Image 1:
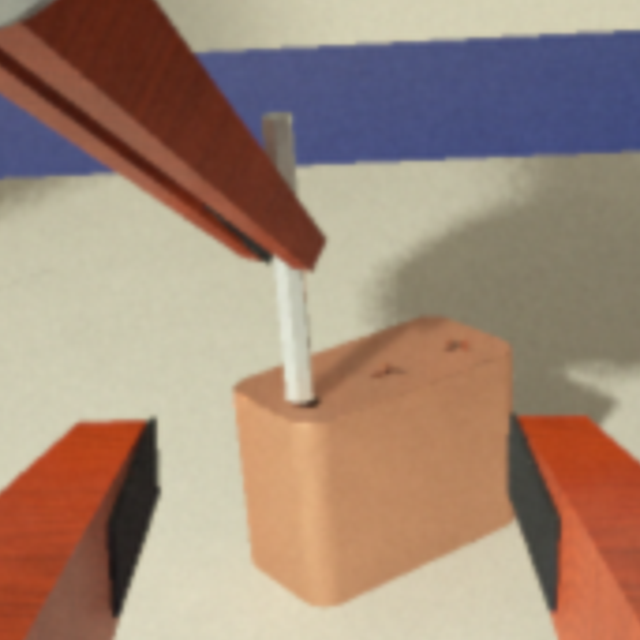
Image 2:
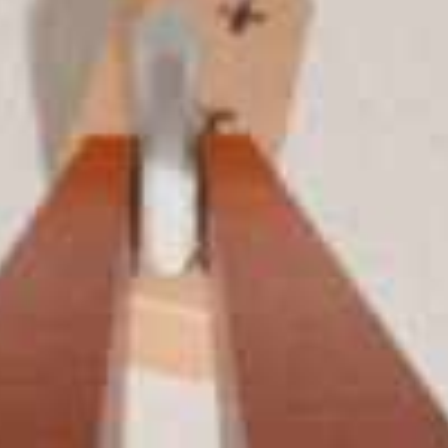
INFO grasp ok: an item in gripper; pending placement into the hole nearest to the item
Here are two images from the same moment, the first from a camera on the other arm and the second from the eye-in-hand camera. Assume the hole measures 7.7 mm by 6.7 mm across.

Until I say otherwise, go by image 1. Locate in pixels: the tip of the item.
(300, 396)
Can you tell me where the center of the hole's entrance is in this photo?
(306, 401)
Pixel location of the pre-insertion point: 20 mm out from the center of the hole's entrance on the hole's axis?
(299, 328)
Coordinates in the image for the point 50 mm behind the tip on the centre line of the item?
(284, 204)
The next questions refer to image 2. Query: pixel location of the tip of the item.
(169, 254)
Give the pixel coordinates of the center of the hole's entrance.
(174, 252)
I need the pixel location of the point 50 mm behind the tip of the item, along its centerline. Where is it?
(167, 120)
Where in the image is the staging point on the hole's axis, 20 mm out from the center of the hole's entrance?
(174, 208)
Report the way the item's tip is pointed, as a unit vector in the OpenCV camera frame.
[0.00, 0.45, 0.90]
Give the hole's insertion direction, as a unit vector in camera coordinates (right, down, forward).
[0.00, 0.45, 0.90]
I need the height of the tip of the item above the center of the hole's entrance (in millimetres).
2 mm
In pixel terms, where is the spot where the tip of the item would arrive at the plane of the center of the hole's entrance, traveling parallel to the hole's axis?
(169, 257)
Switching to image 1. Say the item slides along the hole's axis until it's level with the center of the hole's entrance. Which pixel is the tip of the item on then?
(301, 402)
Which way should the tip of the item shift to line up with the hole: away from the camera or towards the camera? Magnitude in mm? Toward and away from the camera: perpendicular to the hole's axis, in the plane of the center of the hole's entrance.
0 mm
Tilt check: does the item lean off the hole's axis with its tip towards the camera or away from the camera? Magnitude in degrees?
0 degrees
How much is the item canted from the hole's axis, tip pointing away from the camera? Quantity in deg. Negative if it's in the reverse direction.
0
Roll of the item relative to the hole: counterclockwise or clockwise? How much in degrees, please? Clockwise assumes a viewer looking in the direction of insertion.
Counterclockwise, 16 degrees
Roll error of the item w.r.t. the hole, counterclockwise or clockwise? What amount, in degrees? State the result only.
Counterclockwise, 16 degrees
